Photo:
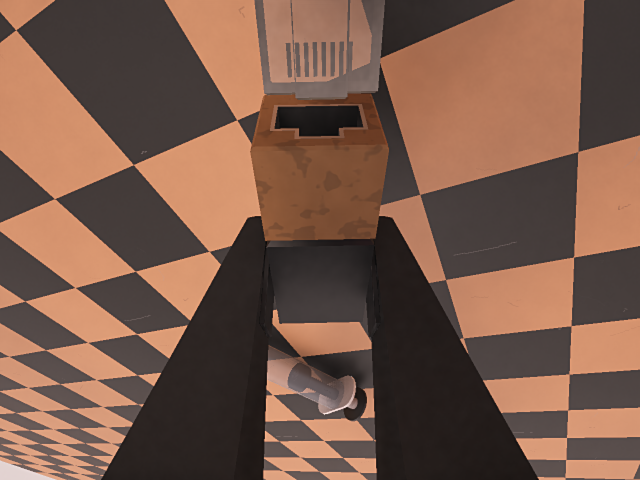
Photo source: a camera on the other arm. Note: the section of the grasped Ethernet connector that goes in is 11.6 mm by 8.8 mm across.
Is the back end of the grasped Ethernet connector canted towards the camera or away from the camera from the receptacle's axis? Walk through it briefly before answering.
If it were straight, the grasped Ethernet connector would be seen about 69° from end-on
It's seen about 78° from end-on
Its back end leans 78 - 69 = 9° away from the camera, so its tip points towards the camera
Answer: away
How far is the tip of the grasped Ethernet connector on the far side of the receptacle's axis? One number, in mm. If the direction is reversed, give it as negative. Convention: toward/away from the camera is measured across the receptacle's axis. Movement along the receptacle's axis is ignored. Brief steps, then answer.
Tip at [320, 87], receptacle at [318, 116]
Gap along the axis ≈ 6.8 mm
Pushed straight in, it lands at [320, 143]
Its miss has a component of 26.9 px towards the camera
Scale that way ≈ 3.61 px/mm
Offset = 26.9 / 3.61 = 7.5 mm
Answer: -7.5
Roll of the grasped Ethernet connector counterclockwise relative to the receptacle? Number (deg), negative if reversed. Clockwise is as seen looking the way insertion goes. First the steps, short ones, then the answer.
Across its tip, its midline runs from [267, 88] to [373, 86]
Matched to the receptacle, that would run from [267, 88] to [373, 86]
So it's rolled about 0°
Answer: 0
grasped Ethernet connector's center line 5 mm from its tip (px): [319, 34]
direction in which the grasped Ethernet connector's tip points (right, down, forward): [0.02, 0.81, 0.59]
